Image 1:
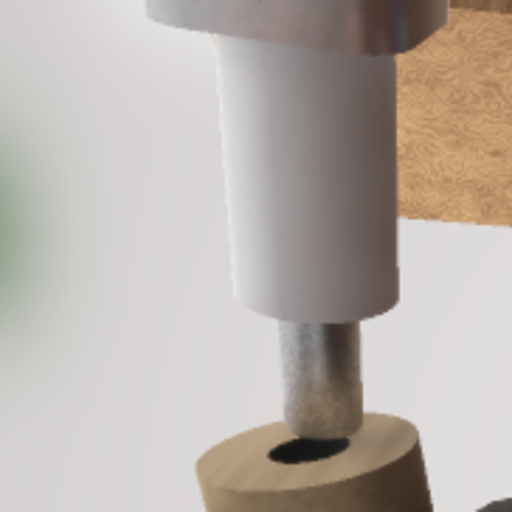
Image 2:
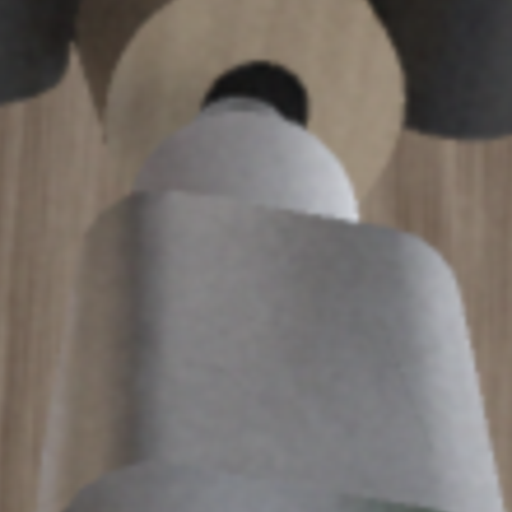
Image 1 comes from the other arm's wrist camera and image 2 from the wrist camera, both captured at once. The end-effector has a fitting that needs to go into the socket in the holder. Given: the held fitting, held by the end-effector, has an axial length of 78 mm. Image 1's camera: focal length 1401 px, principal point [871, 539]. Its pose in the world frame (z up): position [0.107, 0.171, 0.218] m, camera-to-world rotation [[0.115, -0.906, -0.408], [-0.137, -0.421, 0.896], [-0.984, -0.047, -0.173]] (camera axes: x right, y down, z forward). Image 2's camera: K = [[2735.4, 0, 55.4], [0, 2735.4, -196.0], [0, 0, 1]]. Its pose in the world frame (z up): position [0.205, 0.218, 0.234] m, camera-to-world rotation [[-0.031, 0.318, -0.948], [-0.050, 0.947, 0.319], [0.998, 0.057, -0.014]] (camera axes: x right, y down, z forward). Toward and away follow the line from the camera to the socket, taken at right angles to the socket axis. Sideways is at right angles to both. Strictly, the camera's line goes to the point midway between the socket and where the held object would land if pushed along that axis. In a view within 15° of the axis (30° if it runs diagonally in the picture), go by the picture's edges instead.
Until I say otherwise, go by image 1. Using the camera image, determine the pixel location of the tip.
[323, 423]

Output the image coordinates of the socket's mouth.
[309, 448]

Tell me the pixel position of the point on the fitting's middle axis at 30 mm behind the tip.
[307, 54]

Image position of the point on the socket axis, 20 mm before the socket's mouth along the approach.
[253, 206]

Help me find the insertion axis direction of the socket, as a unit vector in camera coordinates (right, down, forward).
[0.04, 0.90, 0.43]

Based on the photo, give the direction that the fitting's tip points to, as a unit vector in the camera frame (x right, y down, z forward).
[-0.15, 0.86, 0.49]

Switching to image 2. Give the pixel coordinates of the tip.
[238, 147]

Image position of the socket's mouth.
[255, 112]

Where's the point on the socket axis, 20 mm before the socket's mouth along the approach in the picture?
[331, 280]

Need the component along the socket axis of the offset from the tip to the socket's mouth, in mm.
2 mm

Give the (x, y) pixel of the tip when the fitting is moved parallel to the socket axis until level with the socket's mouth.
[233, 135]

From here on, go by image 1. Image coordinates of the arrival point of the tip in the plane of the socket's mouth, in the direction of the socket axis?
[327, 441]

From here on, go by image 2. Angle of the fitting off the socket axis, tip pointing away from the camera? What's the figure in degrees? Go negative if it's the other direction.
10

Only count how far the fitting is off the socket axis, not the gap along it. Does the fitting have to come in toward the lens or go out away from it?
in

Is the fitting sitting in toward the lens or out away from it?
out

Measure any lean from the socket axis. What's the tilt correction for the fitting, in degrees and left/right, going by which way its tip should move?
7° left

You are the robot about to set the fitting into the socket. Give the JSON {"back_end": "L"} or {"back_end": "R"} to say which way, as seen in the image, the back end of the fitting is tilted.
{"back_end": "L"}

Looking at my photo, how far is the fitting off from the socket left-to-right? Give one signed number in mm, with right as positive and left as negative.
-2 mm

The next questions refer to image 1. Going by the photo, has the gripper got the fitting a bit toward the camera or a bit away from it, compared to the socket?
A bit away from the camera, 1 mm.

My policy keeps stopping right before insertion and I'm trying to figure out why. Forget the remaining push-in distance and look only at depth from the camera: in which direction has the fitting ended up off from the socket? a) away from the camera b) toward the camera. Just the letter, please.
a
